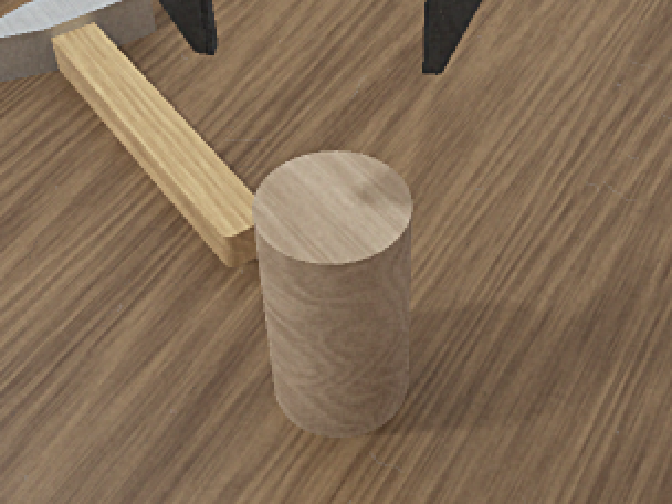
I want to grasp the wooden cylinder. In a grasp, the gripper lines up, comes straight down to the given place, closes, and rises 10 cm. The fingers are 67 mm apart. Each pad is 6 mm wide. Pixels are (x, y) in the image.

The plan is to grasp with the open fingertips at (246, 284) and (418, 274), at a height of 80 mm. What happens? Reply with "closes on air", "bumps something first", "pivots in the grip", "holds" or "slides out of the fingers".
holds
